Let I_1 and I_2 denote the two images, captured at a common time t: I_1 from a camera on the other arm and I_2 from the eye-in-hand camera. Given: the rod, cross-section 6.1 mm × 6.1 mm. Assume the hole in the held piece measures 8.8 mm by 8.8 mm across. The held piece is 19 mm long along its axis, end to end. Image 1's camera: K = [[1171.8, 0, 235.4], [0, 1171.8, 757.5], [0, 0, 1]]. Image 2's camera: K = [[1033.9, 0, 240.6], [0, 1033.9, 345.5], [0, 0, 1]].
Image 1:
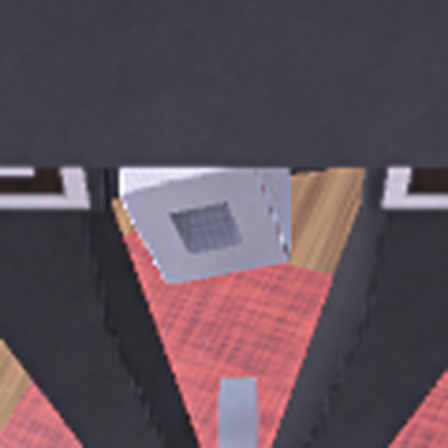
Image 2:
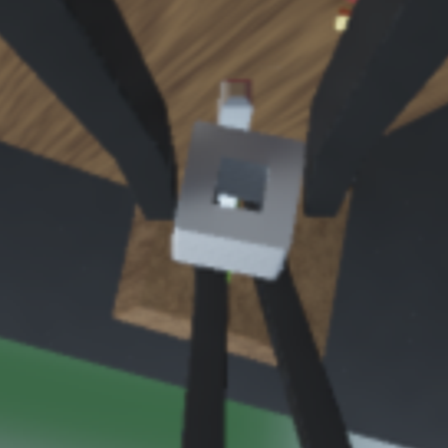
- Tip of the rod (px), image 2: [237, 90]
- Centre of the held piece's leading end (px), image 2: [233, 219]
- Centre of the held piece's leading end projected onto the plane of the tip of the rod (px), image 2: [231, 229]

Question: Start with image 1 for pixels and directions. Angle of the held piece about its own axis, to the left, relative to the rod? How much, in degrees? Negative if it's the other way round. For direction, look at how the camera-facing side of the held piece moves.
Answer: 11

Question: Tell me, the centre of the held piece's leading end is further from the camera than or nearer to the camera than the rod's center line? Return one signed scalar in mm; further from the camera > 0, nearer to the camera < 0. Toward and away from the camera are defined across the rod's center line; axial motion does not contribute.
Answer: -29.2
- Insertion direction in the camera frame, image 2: [-0.07, 0.21, 0.98]
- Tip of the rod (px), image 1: [239, 382]
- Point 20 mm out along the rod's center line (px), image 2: [244, 41]

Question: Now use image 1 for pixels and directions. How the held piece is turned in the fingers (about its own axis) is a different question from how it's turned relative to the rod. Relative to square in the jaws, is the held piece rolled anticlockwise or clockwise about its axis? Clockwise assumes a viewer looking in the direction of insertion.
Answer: Clockwise
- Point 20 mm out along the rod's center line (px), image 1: [240, 284]
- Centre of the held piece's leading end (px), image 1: [207, 229]

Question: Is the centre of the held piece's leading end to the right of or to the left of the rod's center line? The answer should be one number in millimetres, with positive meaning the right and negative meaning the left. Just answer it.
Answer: -5.5
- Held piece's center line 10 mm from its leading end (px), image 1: [209, 174]
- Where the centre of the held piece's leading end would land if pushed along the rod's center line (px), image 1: [206, 260]
